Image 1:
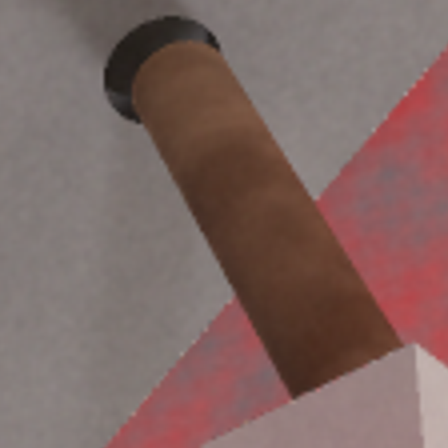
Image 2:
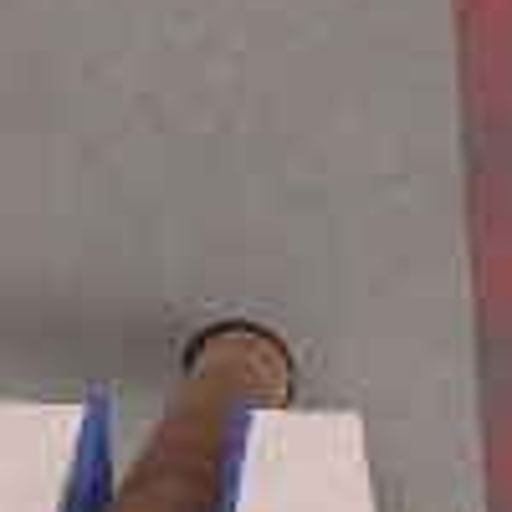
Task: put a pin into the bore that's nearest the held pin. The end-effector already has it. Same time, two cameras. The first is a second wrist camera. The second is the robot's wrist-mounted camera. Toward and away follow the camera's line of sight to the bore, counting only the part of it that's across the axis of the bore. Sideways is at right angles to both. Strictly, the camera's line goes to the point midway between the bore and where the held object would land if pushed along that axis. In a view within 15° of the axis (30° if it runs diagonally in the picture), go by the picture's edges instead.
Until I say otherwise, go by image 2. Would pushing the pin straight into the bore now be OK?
Yes. It's lined up and straight, so slide it straight in.
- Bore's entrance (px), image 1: (163, 71)
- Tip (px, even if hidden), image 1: (178, 81)
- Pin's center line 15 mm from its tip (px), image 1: (260, 222)
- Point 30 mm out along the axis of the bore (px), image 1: (341, 381)
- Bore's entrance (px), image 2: (237, 377)
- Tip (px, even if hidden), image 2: (241, 375)
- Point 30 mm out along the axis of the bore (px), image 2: (184, 487)
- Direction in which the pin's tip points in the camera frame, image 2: [0.03, -0.26, 0.97]
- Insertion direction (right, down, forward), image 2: [0.04, -0.26, 0.97]
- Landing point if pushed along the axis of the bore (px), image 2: (243, 372)
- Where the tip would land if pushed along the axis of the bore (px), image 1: (172, 70)
